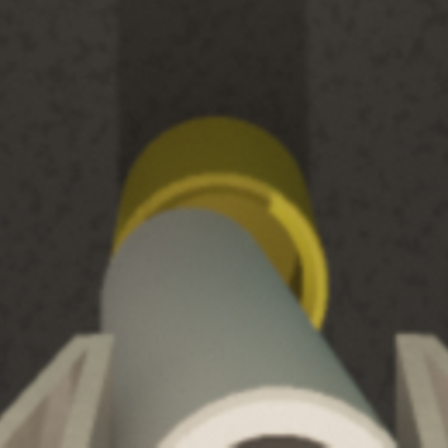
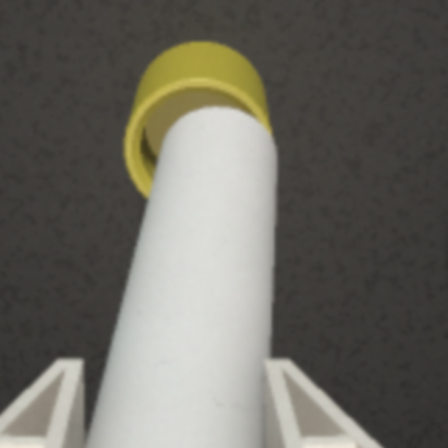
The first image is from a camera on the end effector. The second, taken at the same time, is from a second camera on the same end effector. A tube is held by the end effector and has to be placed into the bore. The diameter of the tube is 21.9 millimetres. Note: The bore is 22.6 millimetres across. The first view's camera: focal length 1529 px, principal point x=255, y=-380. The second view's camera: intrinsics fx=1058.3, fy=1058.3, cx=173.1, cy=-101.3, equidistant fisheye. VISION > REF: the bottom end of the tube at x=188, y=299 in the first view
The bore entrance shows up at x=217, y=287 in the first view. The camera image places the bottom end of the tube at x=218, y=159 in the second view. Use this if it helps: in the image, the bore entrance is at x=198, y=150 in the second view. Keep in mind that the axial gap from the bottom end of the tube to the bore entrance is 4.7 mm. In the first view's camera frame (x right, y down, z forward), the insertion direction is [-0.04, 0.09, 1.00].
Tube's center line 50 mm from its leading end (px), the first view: x=220, y=397
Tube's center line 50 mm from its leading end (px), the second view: x=196, y=318
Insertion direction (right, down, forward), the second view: [0.04, -0.09, 1.00]

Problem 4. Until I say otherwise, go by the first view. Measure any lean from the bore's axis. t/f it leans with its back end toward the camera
true

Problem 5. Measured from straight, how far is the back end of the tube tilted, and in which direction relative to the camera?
9°, toward the camera
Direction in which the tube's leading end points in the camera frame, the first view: [-0.10, 0.24, 0.96]
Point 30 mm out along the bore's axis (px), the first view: x=221, y=381
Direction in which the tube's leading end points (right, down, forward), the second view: [0.10, -0.24, 0.96]
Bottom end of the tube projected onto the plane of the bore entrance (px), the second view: x=218, y=151
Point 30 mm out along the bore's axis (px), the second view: x=196, y=208
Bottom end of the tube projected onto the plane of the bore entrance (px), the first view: x=188, y=286

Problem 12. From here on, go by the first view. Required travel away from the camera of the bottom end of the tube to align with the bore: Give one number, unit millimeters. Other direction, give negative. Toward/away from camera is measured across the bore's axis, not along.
0.2

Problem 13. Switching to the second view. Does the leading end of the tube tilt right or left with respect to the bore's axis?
Right

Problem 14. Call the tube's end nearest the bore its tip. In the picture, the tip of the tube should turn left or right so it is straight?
left
